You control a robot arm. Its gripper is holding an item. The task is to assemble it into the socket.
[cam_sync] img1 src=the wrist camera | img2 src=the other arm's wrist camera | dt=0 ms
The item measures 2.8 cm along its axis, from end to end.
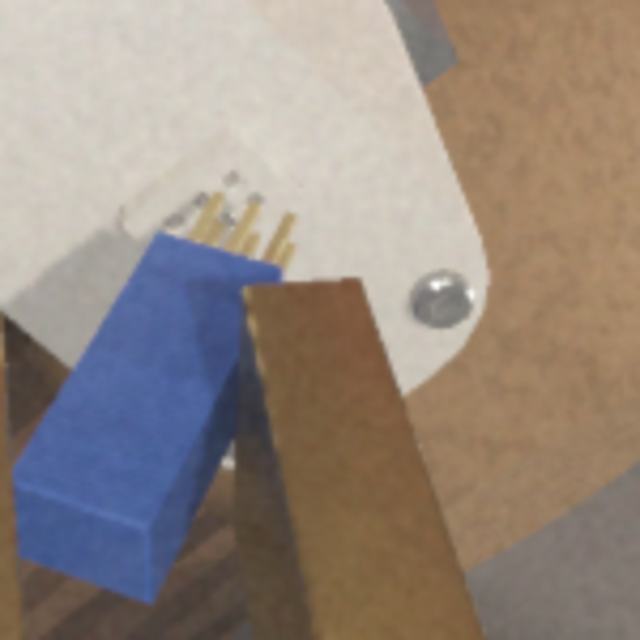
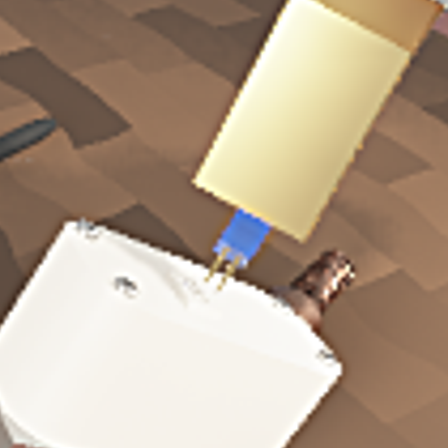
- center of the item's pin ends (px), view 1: [255, 221]
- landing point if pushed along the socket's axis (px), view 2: [202, 299]
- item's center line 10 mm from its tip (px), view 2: [242, 236]
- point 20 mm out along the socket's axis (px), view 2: [260, 197]
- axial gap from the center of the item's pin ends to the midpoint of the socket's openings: 3 mm
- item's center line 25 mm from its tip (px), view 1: [103, 497]
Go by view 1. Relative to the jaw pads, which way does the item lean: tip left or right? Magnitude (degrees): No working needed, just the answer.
right, 30°
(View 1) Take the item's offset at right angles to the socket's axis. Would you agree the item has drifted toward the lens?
Yes
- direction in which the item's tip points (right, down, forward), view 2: [-0.53, 0.83, -0.20]
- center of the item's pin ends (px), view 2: [212, 284]
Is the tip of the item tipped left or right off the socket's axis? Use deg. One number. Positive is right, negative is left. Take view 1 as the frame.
+29
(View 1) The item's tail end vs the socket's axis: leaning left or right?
left
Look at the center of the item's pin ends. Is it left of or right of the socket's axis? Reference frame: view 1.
right
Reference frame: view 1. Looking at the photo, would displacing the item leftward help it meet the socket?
Yes
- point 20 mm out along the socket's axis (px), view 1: [263, 429]
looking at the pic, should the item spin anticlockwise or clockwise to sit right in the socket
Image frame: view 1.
anticlockwise
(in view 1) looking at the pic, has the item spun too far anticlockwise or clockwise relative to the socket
clockwise
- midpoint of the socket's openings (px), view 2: [195, 290]
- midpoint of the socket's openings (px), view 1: [214, 213]
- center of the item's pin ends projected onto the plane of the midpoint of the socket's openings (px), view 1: [247, 189]
